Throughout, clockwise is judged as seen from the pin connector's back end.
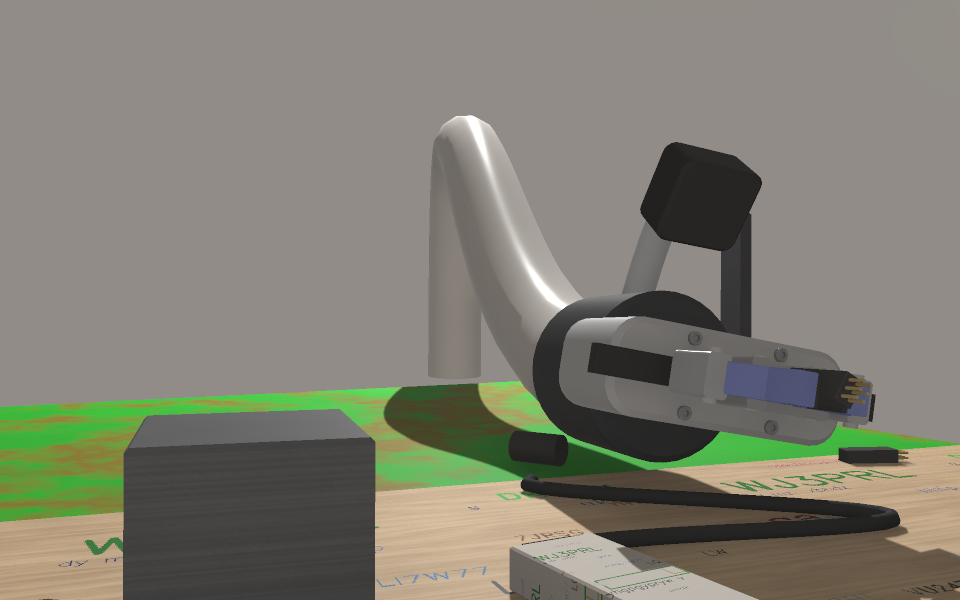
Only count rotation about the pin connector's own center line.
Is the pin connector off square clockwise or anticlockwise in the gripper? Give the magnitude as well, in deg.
21° anticlockwise
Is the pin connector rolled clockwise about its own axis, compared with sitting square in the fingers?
no
